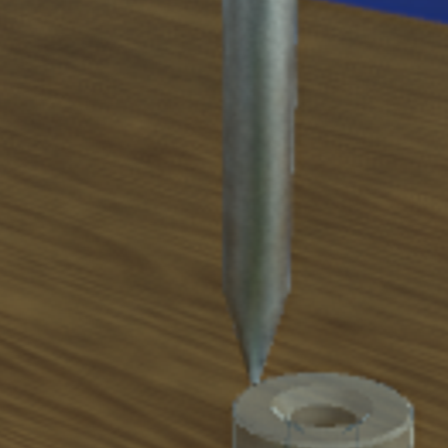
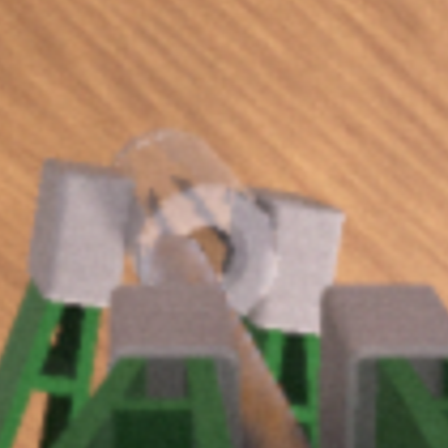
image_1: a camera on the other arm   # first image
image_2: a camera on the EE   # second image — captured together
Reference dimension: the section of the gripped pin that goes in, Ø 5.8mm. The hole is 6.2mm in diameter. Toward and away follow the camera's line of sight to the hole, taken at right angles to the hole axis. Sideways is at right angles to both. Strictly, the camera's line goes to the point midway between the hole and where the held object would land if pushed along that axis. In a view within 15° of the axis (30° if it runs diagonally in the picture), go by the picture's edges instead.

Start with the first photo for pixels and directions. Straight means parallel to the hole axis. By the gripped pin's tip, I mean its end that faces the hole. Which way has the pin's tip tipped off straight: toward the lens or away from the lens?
Away from the lens, by 2.3°.

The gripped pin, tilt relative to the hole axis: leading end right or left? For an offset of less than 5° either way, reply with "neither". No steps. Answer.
neither

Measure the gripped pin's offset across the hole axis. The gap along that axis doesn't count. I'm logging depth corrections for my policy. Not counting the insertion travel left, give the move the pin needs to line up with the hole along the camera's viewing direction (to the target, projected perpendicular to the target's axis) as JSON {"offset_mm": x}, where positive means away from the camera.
{"offset_mm": -1.6}

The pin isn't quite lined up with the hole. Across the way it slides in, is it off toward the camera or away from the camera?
away

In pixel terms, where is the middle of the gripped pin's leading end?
x=254, y=380

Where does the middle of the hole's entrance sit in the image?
x=322, y=405

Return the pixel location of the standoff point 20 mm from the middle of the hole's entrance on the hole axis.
x=327, y=179

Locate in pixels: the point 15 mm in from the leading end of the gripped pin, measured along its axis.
x=256, y=217

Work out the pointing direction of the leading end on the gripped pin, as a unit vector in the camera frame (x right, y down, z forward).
[0.00, 0.94, 0.35]

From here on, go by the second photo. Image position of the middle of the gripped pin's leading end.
x=161, y=235

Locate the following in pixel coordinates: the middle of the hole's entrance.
x=208, y=256

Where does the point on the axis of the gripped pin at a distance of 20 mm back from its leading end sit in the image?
x=194, y=301

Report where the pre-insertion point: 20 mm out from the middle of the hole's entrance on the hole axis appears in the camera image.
x=246, y=316

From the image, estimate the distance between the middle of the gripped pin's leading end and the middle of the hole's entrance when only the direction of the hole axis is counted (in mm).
1.5

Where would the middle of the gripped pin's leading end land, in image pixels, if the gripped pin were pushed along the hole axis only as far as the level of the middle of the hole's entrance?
x=159, y=231

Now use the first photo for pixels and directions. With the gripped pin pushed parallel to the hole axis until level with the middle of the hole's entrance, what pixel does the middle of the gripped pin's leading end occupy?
x=254, y=396

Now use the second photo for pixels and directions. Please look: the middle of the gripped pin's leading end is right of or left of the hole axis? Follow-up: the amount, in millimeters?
3.1 mm left
